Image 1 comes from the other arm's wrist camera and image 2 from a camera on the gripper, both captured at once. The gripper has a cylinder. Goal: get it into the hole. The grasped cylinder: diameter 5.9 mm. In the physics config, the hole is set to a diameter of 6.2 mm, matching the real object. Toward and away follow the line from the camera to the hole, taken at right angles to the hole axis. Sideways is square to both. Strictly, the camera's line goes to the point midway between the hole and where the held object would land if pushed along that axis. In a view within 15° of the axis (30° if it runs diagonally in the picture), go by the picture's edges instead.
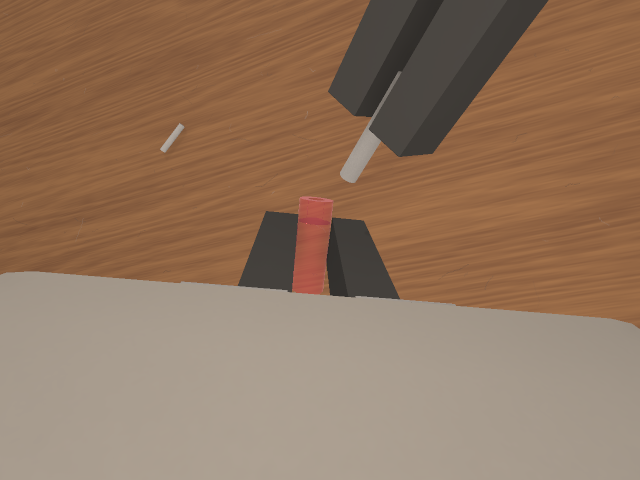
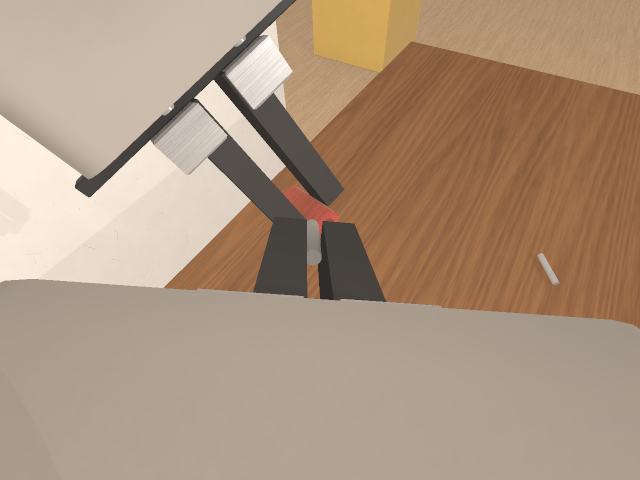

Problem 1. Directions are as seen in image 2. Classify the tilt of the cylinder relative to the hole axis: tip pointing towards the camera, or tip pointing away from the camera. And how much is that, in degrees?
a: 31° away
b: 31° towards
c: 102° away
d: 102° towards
a

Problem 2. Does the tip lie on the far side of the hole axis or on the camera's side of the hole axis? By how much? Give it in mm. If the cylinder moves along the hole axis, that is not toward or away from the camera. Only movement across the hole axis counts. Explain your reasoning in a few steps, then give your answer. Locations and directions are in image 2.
Image 2: tip at [311, 225], hole at [328, 223]
Image 1: tip at [347, 176], hole at [316, 199]
Let g be the gap along the axis, d the offset away from image 2's camera, and s the offset downward in image 2
s ≈ 5.6 mm
In image 2 it looks -5.5 mm out along the axis: 0.71 g + 0.7 d - 0.02 s = -5.5
In image 1 it looks 8.2 mm out along the axis: 0.99 g + 0.12 d + 0.03 s = 8.2
Solving: g = 10.3 mm, d = -18.2 mm
=> 18.2 mm to the camera's side
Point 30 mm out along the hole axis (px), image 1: [325, 115]
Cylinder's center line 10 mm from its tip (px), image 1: [363, 151]
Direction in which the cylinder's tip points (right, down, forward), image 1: [-0.42, 0.67, 0.62]
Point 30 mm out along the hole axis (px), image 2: [368, 252]
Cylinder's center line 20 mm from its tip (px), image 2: [312, 242]
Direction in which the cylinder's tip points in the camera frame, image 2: [-0.03, -0.36, 0.93]
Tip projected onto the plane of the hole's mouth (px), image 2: [299, 216]
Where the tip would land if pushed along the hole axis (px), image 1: [344, 208]
